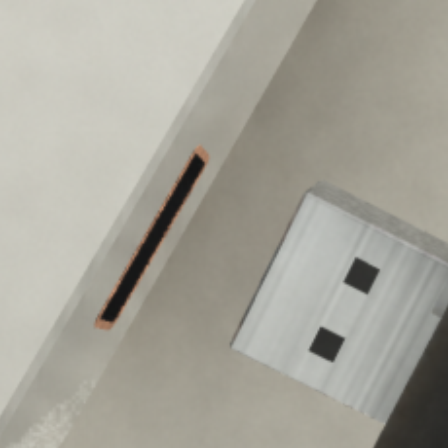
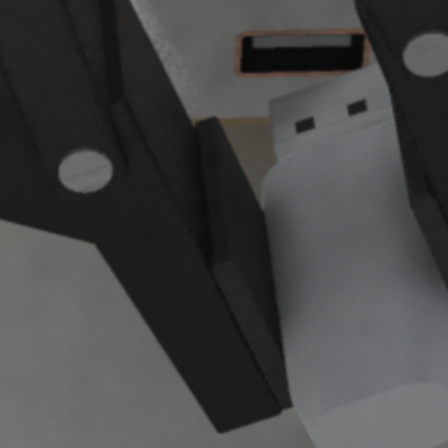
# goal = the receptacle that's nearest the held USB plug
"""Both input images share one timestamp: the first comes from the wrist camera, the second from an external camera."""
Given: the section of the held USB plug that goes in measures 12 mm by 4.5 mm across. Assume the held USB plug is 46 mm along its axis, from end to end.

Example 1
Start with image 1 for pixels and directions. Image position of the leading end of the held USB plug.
[274, 261]
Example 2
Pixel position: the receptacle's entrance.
[153, 238]
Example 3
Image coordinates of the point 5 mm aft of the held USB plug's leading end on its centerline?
[342, 295]
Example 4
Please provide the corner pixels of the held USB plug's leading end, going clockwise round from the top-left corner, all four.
[304, 190], [321, 177], [246, 327], [226, 348]
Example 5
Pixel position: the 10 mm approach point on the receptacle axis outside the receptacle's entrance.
[290, 306]
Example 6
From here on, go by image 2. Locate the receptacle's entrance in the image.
[302, 53]
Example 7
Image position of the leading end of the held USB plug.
[332, 95]
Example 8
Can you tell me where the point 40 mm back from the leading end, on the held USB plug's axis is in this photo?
[379, 377]
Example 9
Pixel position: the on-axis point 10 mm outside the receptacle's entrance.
[312, 117]
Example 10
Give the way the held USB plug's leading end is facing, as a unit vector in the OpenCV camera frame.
[-0.06, -0.67, 0.74]
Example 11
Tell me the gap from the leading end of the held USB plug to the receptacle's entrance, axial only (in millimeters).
7.7 mm
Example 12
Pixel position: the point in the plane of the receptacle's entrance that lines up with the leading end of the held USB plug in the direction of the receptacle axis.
[324, 46]
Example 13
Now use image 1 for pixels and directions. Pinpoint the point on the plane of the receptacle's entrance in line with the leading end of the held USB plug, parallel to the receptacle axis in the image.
[168, 208]
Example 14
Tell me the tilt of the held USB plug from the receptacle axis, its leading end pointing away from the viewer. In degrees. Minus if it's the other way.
0
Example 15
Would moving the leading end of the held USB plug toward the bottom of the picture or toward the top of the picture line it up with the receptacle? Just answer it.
down
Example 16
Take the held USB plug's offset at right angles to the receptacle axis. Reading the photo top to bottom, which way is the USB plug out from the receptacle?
Toward the top
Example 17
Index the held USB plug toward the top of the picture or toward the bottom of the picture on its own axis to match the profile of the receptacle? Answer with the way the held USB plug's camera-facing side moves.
up
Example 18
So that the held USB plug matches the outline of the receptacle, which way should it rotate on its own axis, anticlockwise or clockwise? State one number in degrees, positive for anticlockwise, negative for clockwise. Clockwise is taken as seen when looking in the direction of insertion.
-22
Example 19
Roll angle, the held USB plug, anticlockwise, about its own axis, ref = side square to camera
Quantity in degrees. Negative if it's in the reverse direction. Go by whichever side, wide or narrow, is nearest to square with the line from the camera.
20
